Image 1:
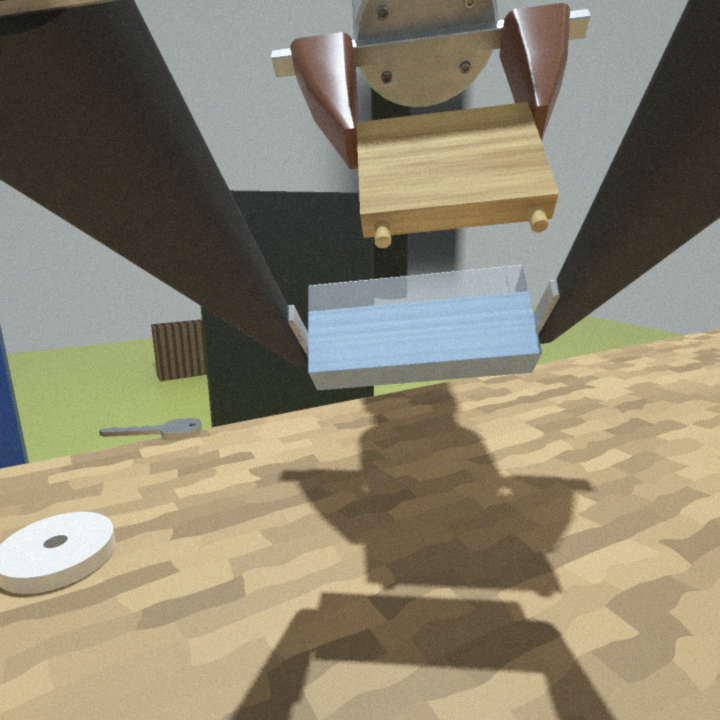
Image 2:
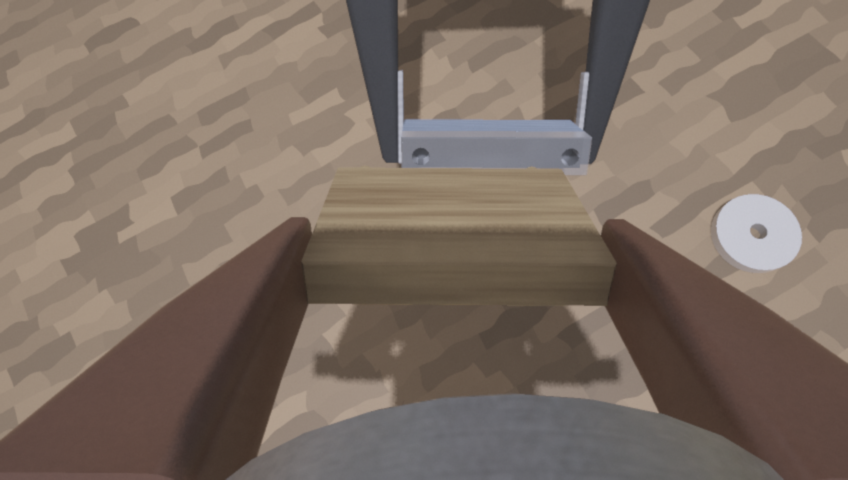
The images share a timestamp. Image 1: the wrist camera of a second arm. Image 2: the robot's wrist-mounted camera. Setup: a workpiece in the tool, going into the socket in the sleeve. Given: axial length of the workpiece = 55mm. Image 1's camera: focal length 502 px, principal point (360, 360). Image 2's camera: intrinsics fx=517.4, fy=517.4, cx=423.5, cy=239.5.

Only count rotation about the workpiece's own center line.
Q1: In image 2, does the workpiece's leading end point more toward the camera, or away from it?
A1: Away

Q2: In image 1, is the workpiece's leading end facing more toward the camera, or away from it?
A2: Toward

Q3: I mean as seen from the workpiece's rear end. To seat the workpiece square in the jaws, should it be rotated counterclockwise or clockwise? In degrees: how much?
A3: 0.0°
